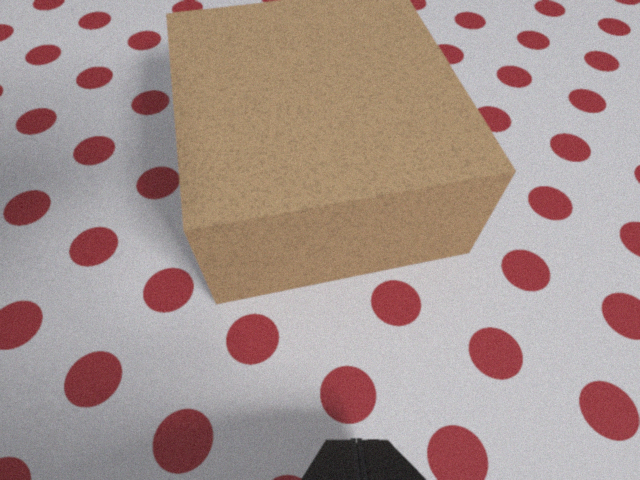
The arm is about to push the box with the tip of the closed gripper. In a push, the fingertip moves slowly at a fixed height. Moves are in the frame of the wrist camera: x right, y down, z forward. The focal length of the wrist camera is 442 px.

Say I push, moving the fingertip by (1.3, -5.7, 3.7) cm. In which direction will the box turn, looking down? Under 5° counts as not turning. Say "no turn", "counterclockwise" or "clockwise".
counterclockwise
